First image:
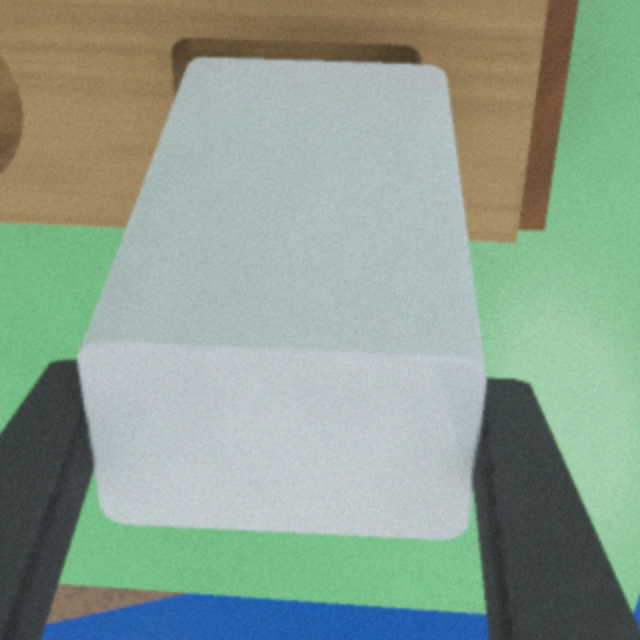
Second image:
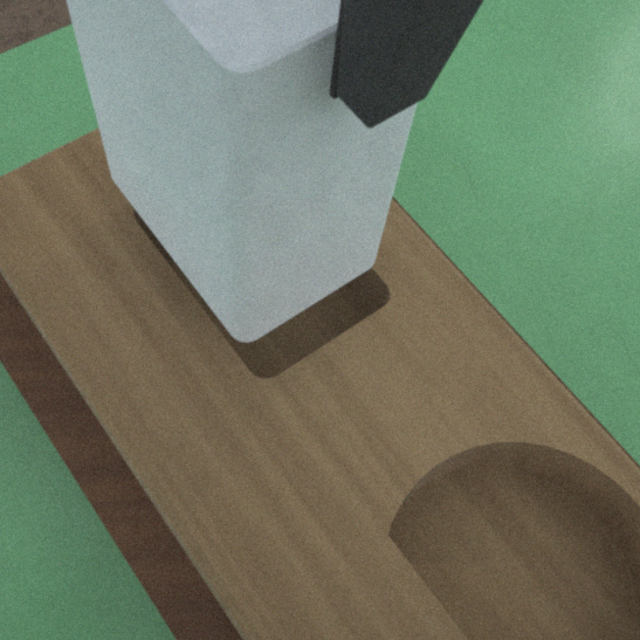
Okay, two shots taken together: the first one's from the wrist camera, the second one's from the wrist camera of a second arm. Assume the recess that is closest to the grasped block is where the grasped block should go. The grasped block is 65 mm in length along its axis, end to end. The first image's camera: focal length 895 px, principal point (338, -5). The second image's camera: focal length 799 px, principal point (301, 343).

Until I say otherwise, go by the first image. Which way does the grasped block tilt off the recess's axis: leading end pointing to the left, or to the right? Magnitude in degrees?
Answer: 0.0°

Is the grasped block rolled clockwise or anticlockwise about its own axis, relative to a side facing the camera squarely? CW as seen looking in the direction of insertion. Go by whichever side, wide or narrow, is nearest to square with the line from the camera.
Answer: anticlockwise

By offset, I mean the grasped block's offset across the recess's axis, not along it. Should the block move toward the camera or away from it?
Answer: away

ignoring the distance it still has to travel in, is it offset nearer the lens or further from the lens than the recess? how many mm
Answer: nearer the lens, 1.8 mm
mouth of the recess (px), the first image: (296, 114)
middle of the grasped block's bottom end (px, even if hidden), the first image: (315, 134)
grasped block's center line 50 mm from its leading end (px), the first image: (292, 348)
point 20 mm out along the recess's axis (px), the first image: (286, 178)
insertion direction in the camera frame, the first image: [0.04, -0.43, 0.90]
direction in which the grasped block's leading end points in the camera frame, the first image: [0.04, -0.43, 0.90]
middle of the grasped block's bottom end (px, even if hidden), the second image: (241, 215)
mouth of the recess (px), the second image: (259, 252)
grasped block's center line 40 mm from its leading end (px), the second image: (238, 57)
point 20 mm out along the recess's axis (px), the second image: (260, 191)
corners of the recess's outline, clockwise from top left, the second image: (126, 208), (258, 137), (397, 297), (261, 385)
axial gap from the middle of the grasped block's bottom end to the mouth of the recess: 8.3 mm
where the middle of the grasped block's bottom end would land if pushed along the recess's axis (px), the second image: (241, 239)
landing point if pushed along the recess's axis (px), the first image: (318, 109)
